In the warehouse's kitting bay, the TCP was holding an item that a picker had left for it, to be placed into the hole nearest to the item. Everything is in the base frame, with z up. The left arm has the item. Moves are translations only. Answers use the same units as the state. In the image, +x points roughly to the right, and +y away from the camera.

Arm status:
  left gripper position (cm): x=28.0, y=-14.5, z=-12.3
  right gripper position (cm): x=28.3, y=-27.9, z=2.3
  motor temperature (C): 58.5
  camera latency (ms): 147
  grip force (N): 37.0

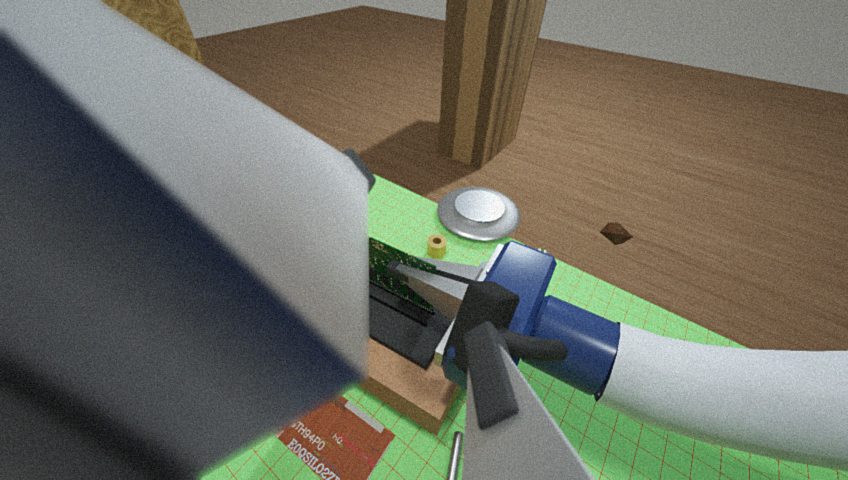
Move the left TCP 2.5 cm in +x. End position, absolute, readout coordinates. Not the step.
x=30.5, y=-14.5, z=-12.3
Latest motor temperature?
58.5 C
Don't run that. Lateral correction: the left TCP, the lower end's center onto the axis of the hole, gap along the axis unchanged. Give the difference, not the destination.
x=0.1, y=-0.1, z=0.0
